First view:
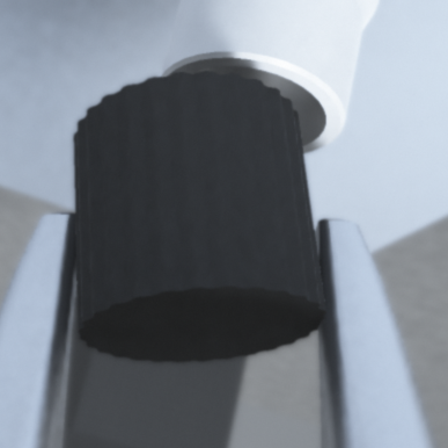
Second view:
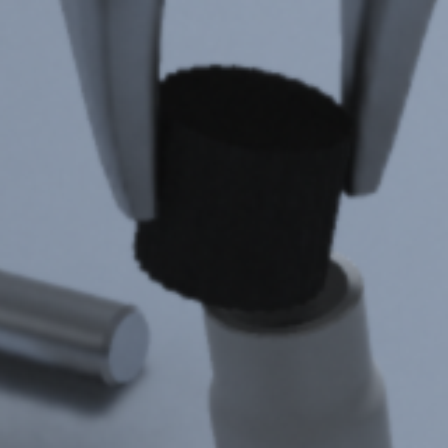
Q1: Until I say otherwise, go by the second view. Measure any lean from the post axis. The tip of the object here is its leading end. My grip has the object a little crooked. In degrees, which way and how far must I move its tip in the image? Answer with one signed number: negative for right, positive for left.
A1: -15.7°
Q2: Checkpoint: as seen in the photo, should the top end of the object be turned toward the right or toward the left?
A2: left
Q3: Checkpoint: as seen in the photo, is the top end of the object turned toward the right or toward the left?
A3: right
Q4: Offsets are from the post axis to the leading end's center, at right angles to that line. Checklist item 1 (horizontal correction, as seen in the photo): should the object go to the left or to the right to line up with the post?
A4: Right
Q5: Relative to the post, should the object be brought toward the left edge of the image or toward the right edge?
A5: It should be brought toward the right edge.
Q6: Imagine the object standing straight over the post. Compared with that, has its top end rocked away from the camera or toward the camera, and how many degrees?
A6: Away from the camera, 6.7 degrees.
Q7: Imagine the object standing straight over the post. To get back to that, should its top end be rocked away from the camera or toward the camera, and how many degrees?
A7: Toward the camera, 6.7 degrees.
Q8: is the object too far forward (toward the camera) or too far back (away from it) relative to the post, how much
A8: too far forward, 1.0 mm
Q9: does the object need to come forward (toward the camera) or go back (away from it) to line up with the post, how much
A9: back, 1.0 mm
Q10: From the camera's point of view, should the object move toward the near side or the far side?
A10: Toward the far side.
